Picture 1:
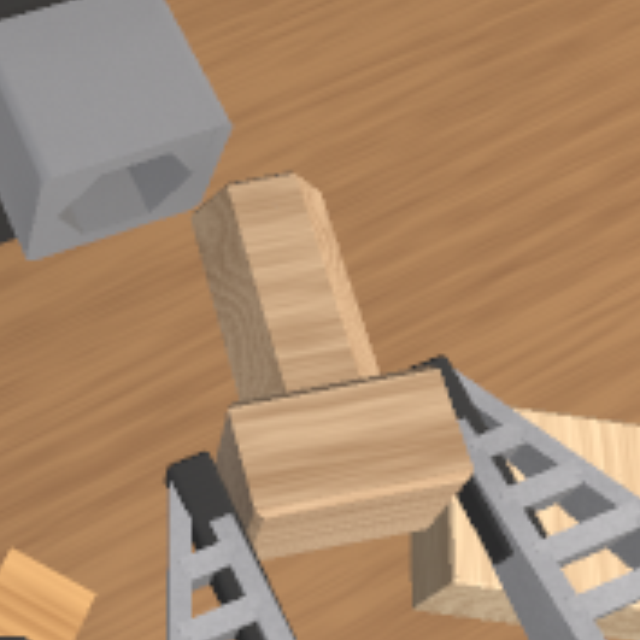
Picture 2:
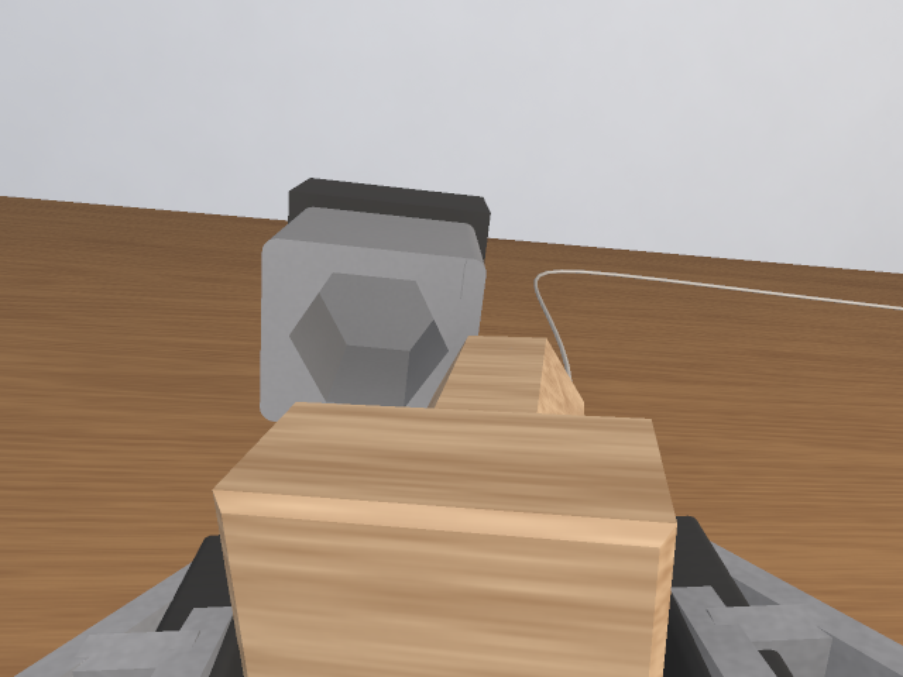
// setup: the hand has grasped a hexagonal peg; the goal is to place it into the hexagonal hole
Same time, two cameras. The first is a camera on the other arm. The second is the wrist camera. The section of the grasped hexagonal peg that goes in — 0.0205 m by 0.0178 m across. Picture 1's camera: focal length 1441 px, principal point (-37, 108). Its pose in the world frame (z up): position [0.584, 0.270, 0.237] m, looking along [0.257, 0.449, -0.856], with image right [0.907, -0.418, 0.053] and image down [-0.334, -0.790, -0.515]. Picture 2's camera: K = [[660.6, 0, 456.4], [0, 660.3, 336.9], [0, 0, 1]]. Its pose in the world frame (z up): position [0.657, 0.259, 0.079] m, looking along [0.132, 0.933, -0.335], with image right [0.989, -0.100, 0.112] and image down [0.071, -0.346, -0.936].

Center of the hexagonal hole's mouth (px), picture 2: (369, 343)
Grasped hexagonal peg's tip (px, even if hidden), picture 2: (507, 396)
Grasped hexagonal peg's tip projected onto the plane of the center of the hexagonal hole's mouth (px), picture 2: (503, 379)
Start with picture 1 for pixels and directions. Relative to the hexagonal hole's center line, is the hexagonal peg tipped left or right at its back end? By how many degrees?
Left, 11°
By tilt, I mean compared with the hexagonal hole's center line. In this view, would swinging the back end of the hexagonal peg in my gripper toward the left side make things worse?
Yes
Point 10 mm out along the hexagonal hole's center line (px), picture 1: (153, 251)
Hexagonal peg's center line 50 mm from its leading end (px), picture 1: (350, 523)
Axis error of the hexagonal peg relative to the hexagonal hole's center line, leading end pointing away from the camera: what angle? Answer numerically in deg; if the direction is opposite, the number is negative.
4
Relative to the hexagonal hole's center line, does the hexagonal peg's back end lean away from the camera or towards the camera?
Towards
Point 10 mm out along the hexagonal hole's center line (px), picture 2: (362, 370)
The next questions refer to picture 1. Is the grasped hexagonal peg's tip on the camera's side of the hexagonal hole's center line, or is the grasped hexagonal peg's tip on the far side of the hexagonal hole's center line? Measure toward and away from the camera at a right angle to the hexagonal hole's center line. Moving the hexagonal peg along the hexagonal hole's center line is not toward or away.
Far side
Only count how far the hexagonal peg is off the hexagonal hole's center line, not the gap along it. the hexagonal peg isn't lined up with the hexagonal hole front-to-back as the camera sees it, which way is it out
back, away from the camera
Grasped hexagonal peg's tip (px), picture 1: (254, 200)
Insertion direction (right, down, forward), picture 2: [-0.03, -0.34, 0.94]
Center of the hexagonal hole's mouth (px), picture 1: (126, 195)
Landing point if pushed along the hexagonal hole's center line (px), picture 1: (237, 168)
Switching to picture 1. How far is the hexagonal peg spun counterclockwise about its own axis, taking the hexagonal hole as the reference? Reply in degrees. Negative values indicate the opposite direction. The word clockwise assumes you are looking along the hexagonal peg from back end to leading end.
8
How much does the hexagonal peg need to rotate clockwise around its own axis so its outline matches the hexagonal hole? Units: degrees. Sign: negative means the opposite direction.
8
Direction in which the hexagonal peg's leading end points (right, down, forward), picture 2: [0.17, -0.32, 0.93]
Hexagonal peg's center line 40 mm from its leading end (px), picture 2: (460, 597)
